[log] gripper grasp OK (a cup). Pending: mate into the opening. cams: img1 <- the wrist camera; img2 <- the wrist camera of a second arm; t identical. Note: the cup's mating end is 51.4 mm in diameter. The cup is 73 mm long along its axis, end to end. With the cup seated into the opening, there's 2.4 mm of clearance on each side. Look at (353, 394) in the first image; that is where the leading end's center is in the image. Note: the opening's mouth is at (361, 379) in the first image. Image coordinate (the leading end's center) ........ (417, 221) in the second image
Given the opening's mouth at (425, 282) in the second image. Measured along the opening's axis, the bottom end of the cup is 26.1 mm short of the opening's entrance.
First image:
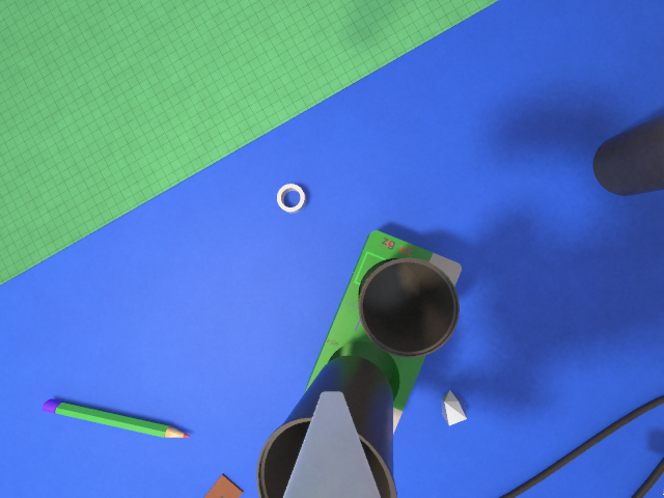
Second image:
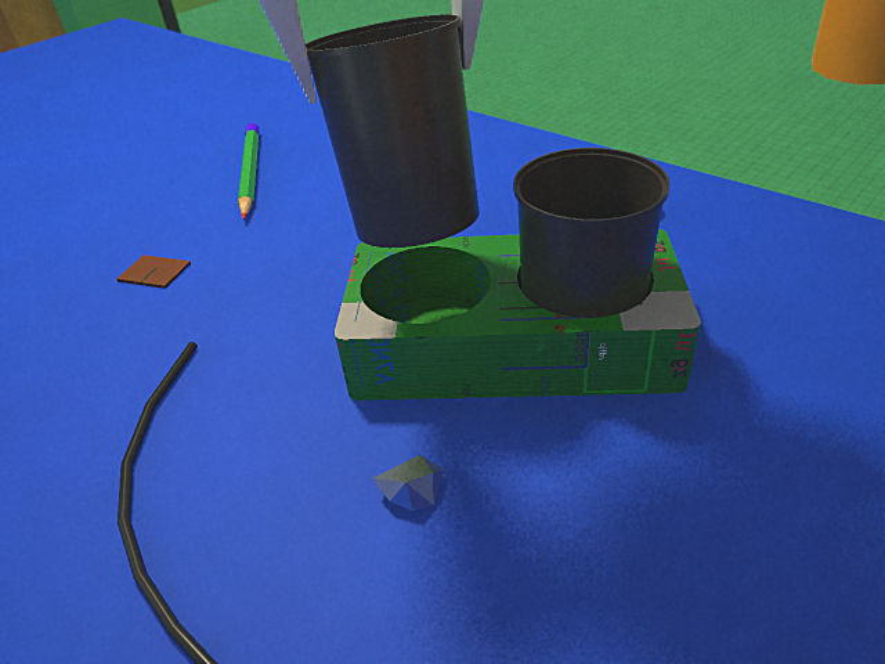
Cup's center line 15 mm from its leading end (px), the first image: (348, 407)
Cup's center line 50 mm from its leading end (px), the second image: (393, 97)
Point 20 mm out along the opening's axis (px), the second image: (420, 242)
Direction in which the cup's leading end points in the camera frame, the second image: [0.17, 0.85, 0.50]
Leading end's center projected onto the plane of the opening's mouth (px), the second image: (423, 273)
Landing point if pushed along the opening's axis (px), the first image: (352, 376)
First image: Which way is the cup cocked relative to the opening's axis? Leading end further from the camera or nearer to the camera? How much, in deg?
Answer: Nearer, 1 degree
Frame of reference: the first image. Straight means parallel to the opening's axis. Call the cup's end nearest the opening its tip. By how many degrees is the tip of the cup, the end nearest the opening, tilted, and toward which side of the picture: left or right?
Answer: 10° to the right
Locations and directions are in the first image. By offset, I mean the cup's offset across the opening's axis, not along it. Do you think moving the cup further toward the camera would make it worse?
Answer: Yes
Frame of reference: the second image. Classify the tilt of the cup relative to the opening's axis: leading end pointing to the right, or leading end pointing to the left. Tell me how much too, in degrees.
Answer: Right, 4 degrees
